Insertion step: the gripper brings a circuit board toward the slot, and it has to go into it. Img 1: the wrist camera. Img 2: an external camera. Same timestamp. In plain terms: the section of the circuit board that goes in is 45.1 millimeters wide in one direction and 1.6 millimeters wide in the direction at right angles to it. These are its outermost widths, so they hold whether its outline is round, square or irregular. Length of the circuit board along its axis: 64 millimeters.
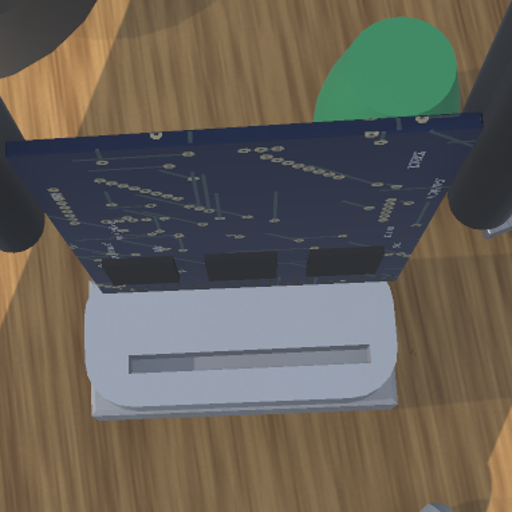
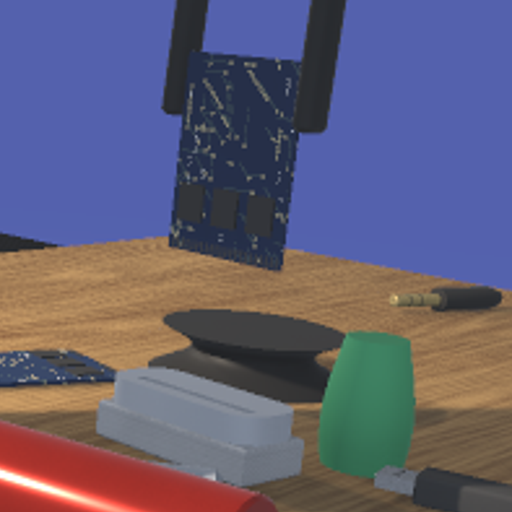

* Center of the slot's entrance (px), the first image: (247, 359)
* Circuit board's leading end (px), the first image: (246, 282)
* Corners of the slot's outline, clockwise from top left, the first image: (128, 355), (369, 344), (371, 363), (128, 373)
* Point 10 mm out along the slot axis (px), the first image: (247, 351)
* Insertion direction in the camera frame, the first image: [0.13, 0.22, 0.97]
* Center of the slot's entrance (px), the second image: (194, 394)
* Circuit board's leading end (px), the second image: (222, 258)
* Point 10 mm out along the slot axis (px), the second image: (198, 364)
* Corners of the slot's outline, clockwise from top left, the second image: (136, 377), (144, 376), (256, 412), (249, 413)
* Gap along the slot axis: 44.2 mm
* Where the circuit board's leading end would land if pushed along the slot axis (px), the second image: (207, 392)
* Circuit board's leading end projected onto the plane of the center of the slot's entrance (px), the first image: (249, 332)

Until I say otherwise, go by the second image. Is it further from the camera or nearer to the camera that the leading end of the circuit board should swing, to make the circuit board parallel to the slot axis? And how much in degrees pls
0.0°

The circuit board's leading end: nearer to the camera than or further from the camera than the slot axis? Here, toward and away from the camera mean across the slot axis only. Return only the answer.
Further

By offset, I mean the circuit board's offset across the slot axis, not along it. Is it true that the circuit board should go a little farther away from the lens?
No

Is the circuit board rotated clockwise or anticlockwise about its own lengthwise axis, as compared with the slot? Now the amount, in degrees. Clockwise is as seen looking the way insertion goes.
0.6° clockwise

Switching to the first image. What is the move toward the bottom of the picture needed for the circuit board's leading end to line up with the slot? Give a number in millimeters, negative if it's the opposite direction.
5.3

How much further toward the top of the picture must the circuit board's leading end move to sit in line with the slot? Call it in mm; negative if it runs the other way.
-5.3
